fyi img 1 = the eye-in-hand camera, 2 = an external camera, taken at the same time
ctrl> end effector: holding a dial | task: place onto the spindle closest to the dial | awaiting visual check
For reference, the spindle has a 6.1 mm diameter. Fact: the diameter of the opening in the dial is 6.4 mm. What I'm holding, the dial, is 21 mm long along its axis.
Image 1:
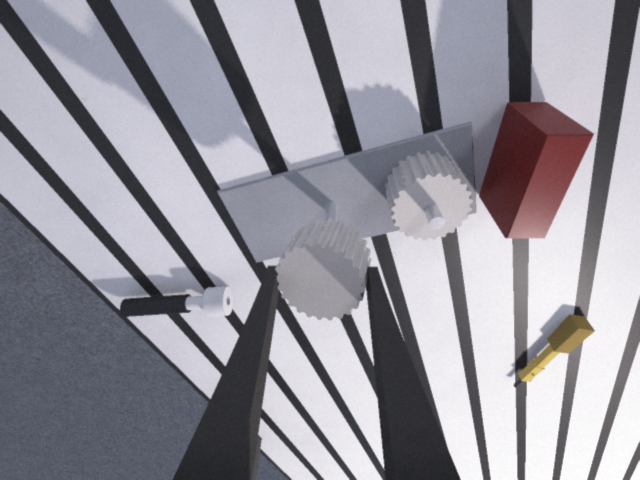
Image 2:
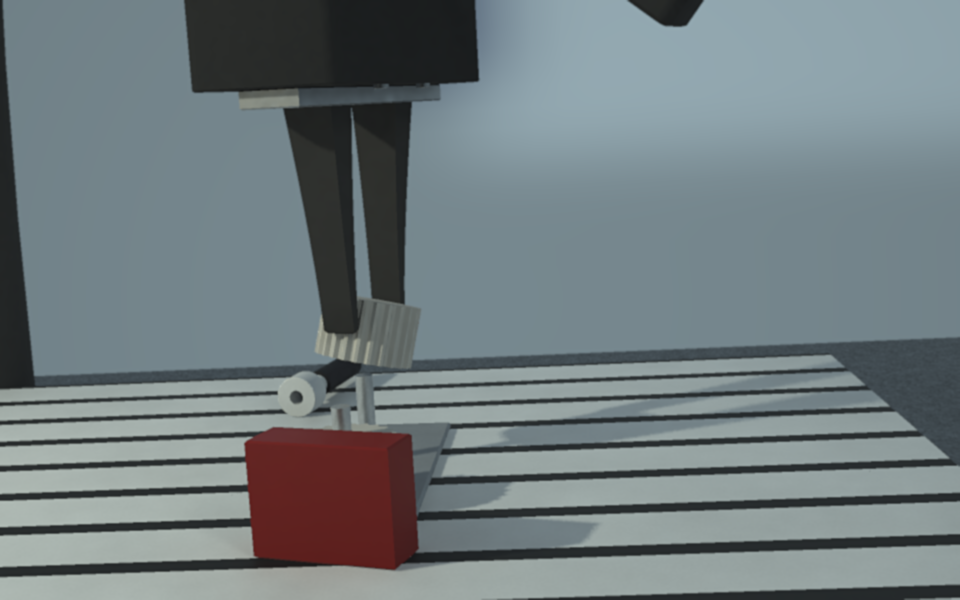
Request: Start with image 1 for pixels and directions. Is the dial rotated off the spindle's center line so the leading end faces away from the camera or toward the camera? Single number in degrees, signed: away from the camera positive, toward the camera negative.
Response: 10

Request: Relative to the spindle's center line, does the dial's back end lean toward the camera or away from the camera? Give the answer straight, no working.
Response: Toward

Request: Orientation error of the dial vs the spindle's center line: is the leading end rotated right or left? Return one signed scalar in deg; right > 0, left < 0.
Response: 12
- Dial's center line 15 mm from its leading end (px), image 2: x=370, y=317
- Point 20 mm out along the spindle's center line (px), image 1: x=330, y=280
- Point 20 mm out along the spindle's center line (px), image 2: x=359, y=318
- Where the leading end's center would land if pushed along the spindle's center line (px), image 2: x=364, y=374
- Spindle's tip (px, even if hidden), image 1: x=330, y=247
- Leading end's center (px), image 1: x=330, y=255
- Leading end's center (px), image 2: x=363, y=359
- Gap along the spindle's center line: 5 mm
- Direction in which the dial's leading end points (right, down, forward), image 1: [0.23, -0.46, 0.86]
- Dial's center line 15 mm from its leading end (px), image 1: x=322, y=275
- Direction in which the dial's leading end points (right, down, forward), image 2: [-0.17, 0.98, 0.02]
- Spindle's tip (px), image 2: x=363, y=374
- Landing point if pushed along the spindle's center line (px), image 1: x=330, y=246

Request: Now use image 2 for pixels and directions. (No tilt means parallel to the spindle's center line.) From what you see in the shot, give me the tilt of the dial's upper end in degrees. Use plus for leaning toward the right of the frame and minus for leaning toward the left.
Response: 14°
